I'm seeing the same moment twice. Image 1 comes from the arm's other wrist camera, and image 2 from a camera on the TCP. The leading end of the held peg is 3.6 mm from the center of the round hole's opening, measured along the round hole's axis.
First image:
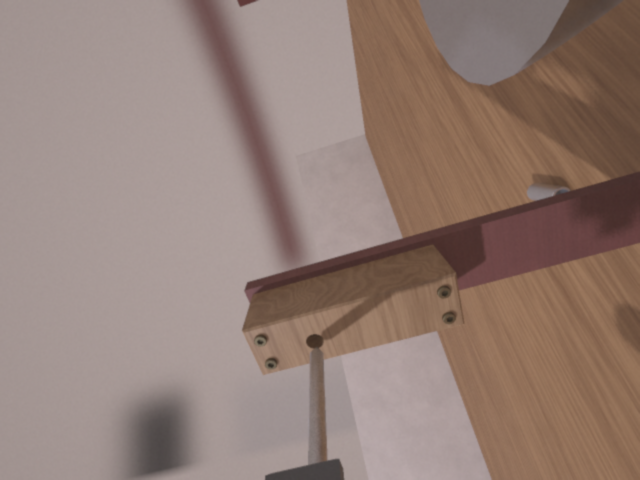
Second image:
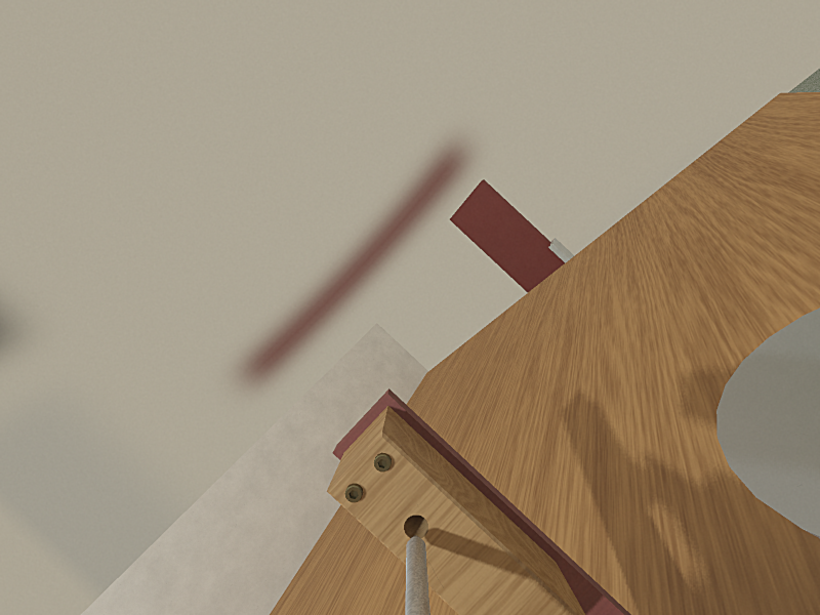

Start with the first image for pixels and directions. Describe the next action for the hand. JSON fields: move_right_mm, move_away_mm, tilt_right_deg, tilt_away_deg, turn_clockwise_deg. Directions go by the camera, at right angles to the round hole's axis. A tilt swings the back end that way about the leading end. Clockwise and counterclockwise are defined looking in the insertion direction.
{"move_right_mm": -0.6, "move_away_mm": -0.5, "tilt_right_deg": 0, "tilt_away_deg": 0, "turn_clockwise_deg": 0}

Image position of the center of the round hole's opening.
(314, 341)

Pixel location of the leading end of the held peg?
(316, 349)

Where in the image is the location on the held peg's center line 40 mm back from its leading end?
(317, 454)

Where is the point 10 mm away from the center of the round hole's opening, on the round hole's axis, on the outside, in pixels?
(315, 360)

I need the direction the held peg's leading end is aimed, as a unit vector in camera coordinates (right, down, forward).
[-0.02, -0.38, 0.93]

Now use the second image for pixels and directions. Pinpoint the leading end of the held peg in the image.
(415, 539)

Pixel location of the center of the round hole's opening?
(416, 527)

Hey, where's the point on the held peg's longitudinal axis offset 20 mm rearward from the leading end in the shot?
(417, 605)

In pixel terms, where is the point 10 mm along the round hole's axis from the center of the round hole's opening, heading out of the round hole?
(416, 553)

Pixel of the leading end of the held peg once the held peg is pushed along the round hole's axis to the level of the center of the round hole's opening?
(415, 530)

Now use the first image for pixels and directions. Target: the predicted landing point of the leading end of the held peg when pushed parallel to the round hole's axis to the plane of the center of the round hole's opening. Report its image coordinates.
(316, 342)
